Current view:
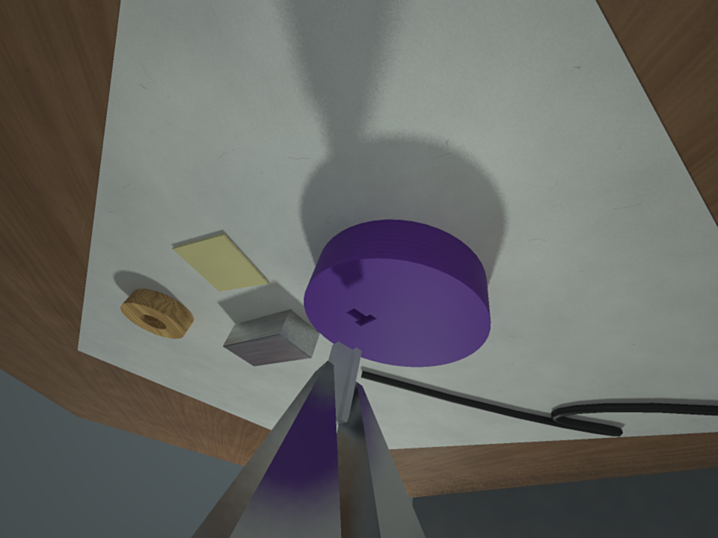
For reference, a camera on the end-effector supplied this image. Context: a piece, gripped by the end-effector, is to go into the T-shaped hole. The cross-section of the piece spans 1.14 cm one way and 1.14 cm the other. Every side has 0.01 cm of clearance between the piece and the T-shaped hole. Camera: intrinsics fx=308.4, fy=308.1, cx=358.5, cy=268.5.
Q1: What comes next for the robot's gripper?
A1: Move the piece 3.0 mm to the right. Then guide it straight in.
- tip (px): (345, 348)
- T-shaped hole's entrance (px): (359, 316)
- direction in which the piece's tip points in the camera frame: [0.18, -0.71, 0.68]
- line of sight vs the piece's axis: 62.0 degrees
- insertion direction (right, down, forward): [0.20, -0.72, 0.66]
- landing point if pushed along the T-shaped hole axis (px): (353, 314)
